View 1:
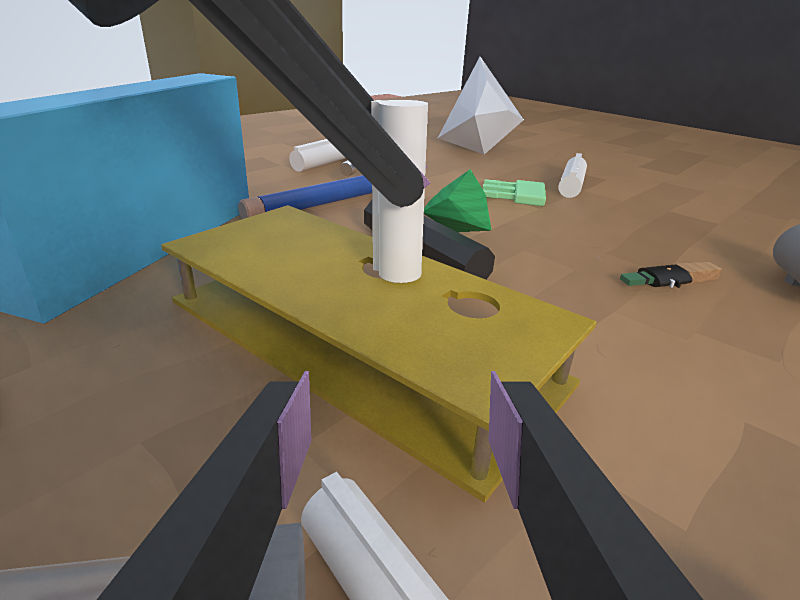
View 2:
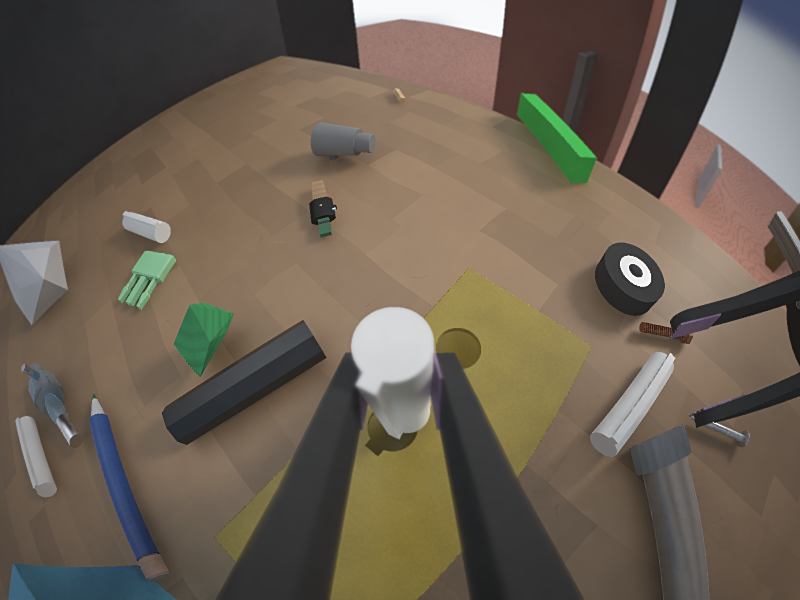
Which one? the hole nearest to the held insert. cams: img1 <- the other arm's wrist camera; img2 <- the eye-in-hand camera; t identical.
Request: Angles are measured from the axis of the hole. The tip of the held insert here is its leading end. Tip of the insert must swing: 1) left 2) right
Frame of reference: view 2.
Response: 1
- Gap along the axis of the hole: 0.6 mm
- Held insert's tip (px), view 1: [400, 273]
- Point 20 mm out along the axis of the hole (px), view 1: [387, 219]
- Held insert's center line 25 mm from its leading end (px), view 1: [401, 209]

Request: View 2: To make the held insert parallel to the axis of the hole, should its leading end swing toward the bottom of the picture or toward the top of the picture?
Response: Down

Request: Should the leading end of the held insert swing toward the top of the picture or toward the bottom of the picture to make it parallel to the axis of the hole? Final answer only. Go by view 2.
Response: Down
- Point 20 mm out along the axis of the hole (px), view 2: [389, 413]
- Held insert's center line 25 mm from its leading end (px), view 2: [403, 392]

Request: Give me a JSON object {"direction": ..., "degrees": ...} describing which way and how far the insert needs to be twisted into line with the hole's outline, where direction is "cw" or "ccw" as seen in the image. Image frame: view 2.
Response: {"direction": "cw", "degrees": 12.5}

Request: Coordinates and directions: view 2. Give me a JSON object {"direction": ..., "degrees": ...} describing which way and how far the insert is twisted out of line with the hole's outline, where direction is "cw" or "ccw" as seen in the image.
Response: {"direction": "ccw", "degrees": 12.5}
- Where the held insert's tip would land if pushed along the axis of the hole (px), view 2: [407, 411]

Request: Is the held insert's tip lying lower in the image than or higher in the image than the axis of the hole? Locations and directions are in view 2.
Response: Higher

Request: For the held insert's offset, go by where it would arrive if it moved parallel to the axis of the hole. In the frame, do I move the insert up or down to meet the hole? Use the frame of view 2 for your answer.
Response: down

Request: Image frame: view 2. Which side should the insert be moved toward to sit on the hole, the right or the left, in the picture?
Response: left

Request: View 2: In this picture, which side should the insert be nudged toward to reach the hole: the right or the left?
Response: It should be nudged toward the left.
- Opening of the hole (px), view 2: [392, 426]
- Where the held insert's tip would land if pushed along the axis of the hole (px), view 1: [400, 274]
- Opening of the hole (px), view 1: [385, 268]
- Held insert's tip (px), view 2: [407, 411]

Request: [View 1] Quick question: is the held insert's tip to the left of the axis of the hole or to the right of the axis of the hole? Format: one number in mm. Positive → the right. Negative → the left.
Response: +5.7
